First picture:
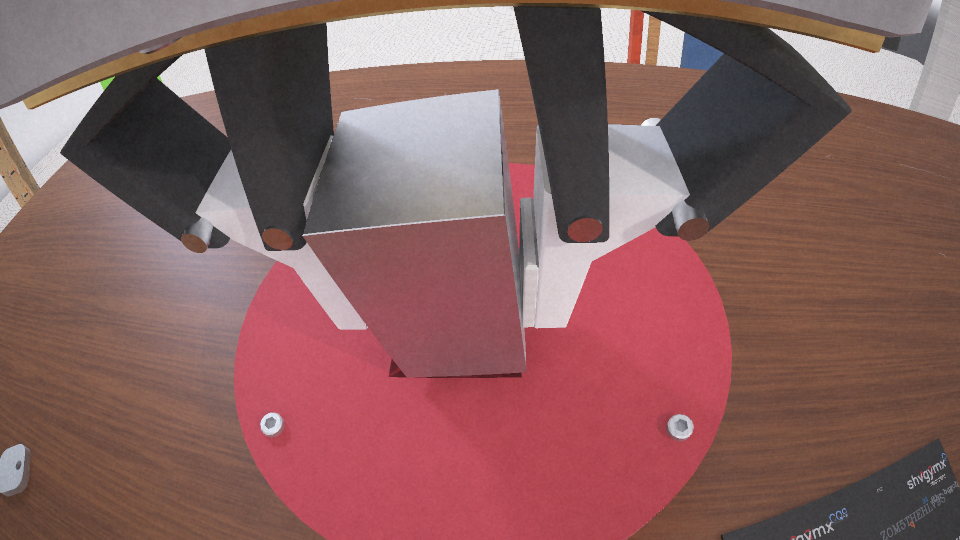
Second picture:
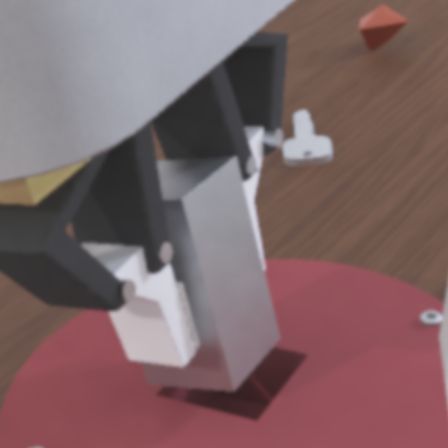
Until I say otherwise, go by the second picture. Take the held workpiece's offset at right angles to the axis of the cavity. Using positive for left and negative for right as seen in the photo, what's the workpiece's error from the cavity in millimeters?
+4 mm

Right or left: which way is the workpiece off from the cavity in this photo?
It's off to the left.

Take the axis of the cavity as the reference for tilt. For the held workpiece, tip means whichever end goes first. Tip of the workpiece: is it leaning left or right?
Right.

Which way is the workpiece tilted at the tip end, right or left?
Right

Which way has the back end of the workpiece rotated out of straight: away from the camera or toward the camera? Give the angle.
Away from the camera, 8°

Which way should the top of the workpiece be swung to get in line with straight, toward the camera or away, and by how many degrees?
Toward the camera, 8°
